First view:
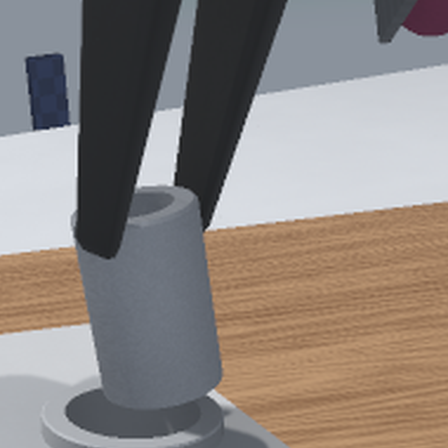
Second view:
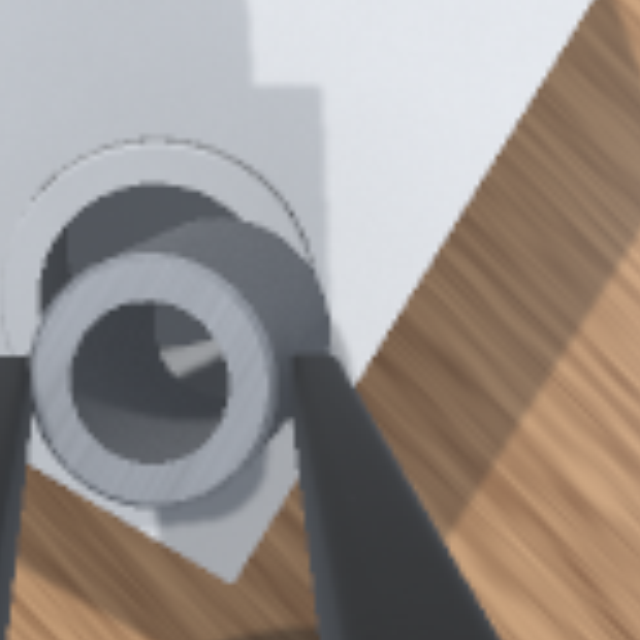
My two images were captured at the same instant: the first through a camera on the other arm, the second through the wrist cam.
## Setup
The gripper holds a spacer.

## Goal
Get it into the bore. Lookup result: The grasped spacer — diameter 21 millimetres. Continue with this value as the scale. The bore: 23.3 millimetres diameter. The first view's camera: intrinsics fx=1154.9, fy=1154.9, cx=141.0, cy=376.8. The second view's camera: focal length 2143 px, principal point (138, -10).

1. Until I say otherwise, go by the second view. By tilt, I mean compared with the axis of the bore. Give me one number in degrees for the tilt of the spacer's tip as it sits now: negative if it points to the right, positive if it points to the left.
-9°
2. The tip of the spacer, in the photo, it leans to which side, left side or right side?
right
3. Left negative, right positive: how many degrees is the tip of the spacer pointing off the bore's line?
9°
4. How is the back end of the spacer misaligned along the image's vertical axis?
Tilted up
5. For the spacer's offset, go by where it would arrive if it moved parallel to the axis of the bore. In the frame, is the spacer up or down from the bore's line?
It's down from the line in the frame.
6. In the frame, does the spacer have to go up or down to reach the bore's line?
It has to go up in the frame.
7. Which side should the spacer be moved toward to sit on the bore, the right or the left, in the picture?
left
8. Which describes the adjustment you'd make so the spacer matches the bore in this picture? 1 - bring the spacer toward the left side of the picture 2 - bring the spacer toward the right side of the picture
1
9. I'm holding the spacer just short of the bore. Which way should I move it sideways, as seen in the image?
Left.
